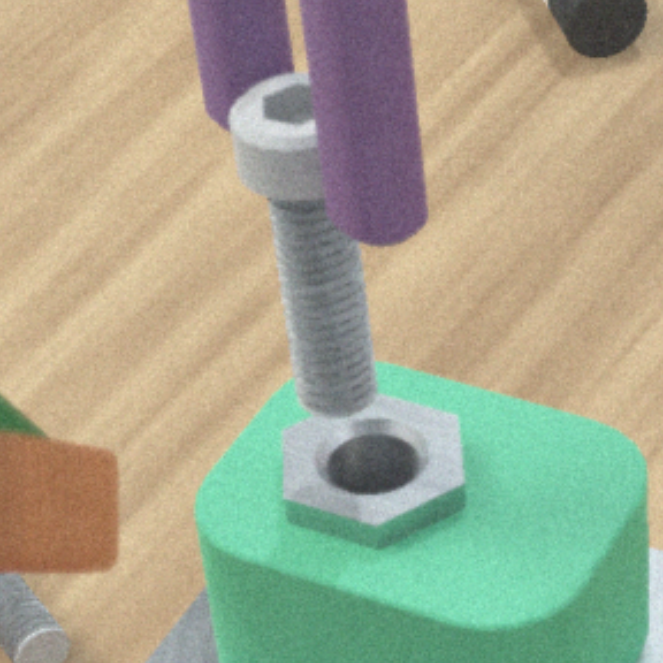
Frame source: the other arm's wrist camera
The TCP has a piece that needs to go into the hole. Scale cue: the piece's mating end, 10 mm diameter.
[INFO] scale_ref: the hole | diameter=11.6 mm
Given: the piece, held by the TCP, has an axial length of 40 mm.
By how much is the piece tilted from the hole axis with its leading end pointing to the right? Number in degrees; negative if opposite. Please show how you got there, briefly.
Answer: Leading end at [337, 395]
30 mm back along its center line: [308, 181]
If it were straight, that would be at [314, 188]
The difference has a component of 5.0 px to the left
At about 8.95 px/mm, that's 5.0 / 8.95 = 0.6 mm
Its back end leans asin(0.6 / 30) = 1° that way, so its leading end points to the right
So: 1

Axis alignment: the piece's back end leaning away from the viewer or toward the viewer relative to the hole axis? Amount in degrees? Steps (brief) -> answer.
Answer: Leading end at [337, 395]
30 mm back along its center line: [308, 181]
If it were straight, that would be at [314, 188]
The difference has a component of 7.8 px away from the viewer
At about 5.23 px/mm, that's 7.8 / 5.23 = 1.5 mm
Its back end leans asin(1.5 / 30) = 3° that way, so its leading end points toward the viewer
So: Away, 3 degrees

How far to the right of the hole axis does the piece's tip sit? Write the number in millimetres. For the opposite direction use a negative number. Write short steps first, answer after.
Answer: Leading end at [337, 395], hole at [372, 456]
Gap along the axis ≈ 11.7 mm
Pushed straight in, it lands at [345, 468]
Its miss has a component of 27.3 px to the left
Scale that way ≈ 8.13 px/mm
Offset = 27.3 / 8.13 = 3.4 mm
So: -3.4

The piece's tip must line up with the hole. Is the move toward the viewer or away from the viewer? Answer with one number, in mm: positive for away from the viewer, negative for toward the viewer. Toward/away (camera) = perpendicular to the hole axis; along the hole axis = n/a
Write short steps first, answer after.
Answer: Leading end at [337, 395], hole at [372, 456]
Gap along the axis ≈ 11.7 mm
Pushed straight in, it lands at [345, 468]
Its miss has a component of 9.6 px toward the viewer
Scale that way ≈ 5.36 px/mm
Offset = 9.6 / 5.36 = 1.8 mm
So: 1.8
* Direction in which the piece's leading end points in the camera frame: [0.08, 0.73, 0.67]
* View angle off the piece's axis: 53 degrees
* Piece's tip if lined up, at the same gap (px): [364, 382]
